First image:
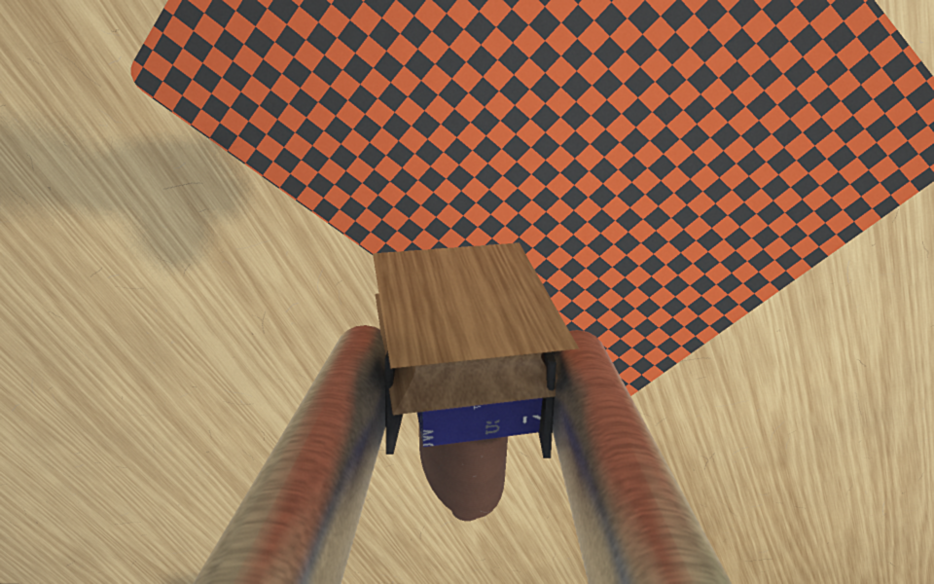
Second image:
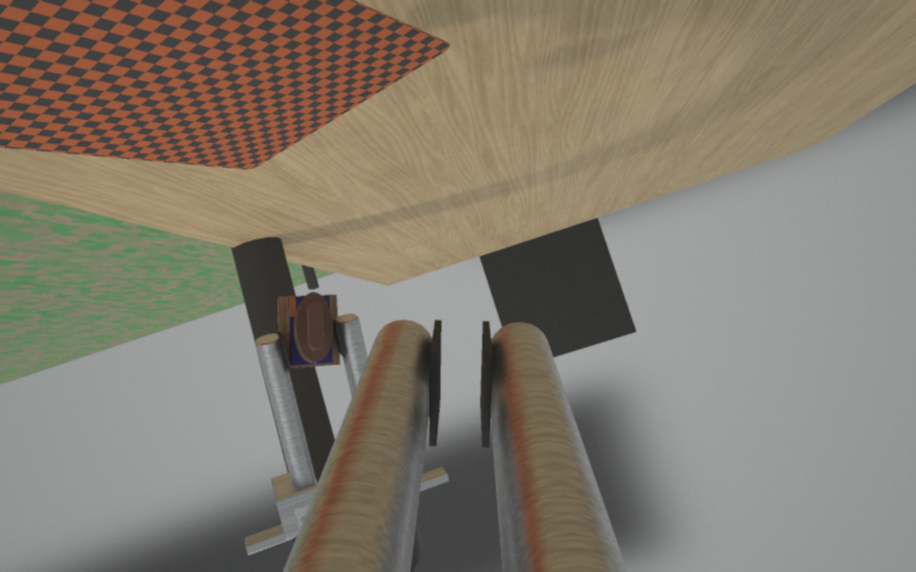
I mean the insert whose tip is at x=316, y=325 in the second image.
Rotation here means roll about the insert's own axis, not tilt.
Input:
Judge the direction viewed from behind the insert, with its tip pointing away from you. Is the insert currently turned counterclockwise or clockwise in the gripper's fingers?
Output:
counterclockwise

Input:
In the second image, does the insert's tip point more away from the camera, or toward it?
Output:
toward

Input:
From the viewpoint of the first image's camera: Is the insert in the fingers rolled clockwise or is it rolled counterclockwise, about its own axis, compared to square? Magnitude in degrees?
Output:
counterclockwise, 12.2°

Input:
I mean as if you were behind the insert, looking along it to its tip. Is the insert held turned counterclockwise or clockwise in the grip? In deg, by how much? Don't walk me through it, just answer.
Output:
counterclockwise, 12.2°
